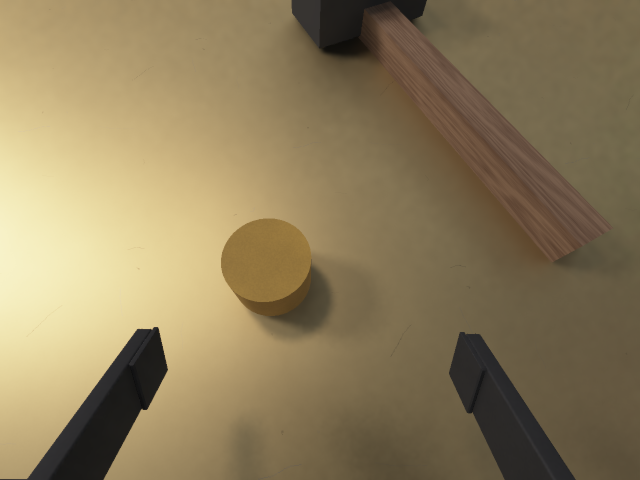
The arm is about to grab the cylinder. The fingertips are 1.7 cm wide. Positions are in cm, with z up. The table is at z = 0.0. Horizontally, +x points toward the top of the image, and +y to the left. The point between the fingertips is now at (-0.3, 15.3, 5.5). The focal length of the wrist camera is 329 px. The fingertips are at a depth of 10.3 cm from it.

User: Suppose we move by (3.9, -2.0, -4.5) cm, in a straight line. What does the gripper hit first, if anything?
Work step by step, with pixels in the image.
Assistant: Path of the gripper's tip: (310, 350) to (352, 278)
Height above the table: 5.5 cm to 1.0 cm
After 4.2 cm, a finger hits the cylinder at (233, 289).
Answer: The cylinder
